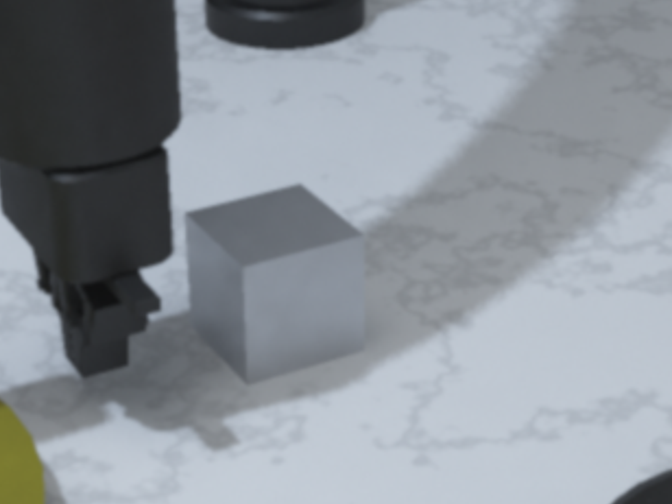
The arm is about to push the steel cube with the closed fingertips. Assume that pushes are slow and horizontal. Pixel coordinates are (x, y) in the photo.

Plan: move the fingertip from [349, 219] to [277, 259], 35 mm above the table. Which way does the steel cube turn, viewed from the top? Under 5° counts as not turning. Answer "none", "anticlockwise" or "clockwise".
none
